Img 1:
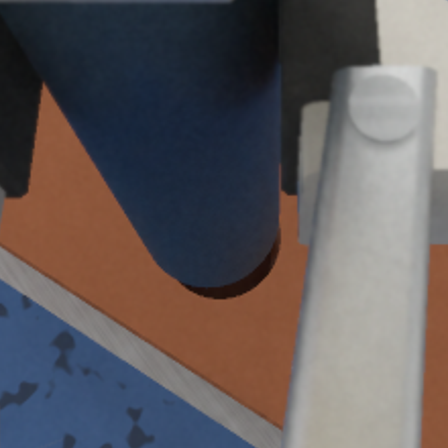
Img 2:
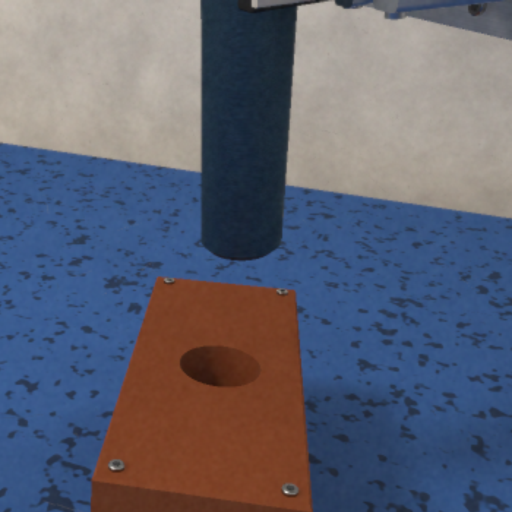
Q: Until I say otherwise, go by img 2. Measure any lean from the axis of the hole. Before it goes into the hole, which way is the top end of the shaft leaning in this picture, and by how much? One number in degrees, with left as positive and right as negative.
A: 5°
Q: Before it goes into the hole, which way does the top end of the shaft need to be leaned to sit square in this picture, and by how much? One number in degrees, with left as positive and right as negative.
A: -5°
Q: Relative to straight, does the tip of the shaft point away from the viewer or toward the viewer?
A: away
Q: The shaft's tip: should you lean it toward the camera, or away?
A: toward
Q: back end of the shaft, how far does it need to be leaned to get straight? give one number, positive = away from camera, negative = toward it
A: +6°
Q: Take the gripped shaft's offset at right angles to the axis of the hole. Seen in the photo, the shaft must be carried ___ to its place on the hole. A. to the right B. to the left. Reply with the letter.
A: B
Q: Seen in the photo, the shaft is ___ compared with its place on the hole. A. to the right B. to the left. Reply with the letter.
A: A
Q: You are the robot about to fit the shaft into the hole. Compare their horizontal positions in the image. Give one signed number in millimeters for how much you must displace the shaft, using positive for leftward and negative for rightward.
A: +2 mm
